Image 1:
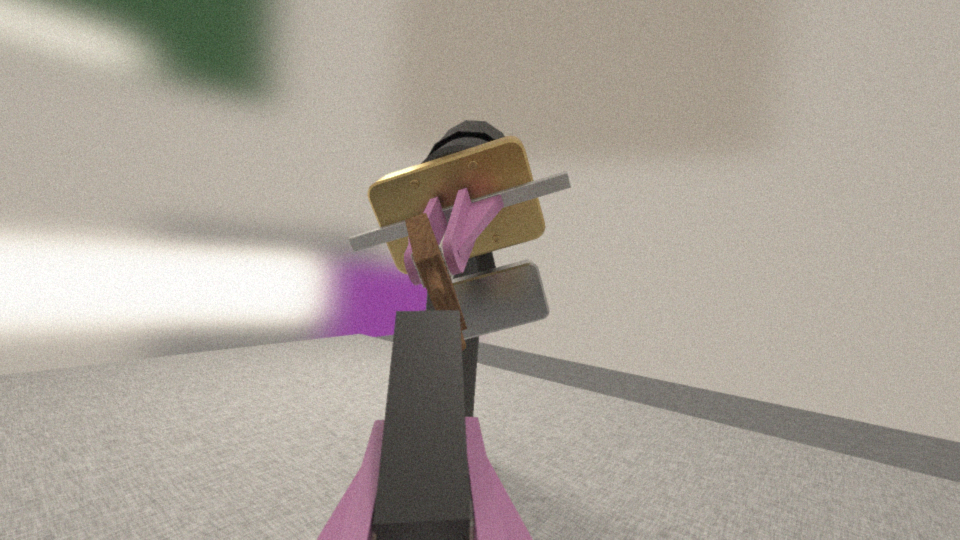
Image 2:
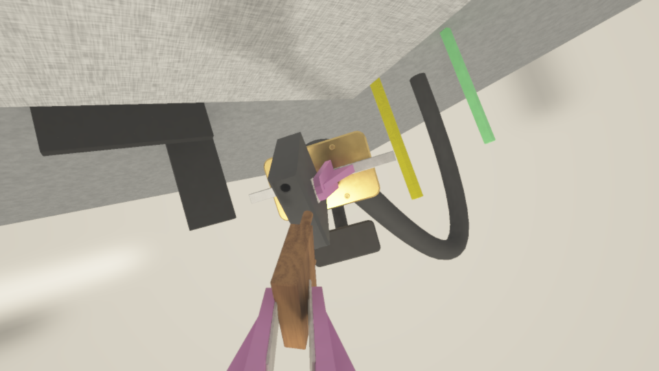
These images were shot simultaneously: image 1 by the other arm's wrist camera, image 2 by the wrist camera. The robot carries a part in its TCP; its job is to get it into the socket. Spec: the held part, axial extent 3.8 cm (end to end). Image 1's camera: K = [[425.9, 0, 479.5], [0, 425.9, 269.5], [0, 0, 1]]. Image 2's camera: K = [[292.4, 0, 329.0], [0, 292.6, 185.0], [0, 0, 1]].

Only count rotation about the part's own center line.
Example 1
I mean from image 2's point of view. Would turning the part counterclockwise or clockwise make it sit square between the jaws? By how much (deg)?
clockwise, 5°

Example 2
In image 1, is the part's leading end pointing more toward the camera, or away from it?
toward

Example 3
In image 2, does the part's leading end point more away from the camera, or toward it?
away
